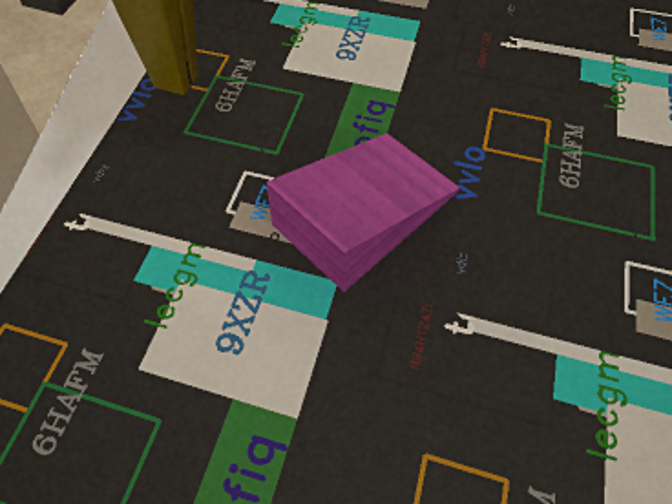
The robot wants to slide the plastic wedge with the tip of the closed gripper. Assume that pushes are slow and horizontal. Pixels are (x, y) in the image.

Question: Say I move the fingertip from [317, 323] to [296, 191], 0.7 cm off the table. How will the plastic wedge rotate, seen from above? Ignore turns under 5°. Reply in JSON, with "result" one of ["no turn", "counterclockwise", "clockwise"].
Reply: {"result": "clockwise"}
